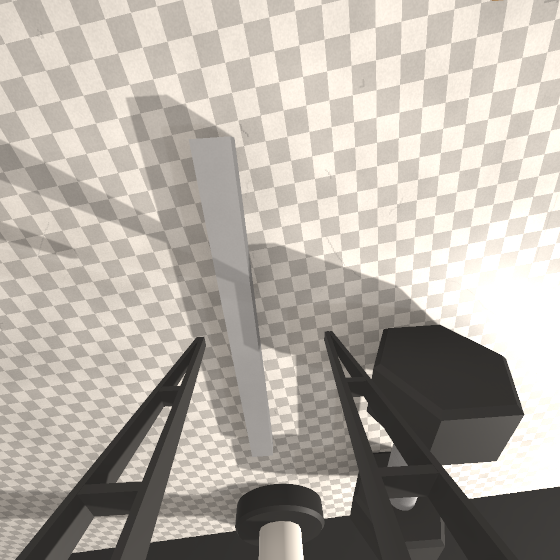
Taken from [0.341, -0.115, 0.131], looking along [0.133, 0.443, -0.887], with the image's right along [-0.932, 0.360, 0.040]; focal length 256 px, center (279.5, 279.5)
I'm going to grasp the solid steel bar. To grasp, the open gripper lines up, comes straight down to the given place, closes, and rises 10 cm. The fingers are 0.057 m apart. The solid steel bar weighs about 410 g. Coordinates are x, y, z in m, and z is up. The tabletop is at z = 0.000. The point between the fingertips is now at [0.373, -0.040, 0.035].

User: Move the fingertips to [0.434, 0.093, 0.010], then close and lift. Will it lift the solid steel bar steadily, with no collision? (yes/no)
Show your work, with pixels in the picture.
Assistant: Open fingertips: [224, 457] and [293, 453]
Their height above the table: 0.010 m
Way in: clear.
Between the pads: nothing. They close 0.005 m to the side of it.
Answer: no

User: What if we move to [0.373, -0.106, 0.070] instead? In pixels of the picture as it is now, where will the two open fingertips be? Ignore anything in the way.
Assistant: [42, 243] and [276, 235]

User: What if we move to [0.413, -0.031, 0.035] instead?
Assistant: [144, 377] and [256, 371]

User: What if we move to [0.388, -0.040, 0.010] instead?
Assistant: [192, 318] and [291, 314]

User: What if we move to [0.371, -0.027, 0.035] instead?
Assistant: [222, 358] and [336, 352]
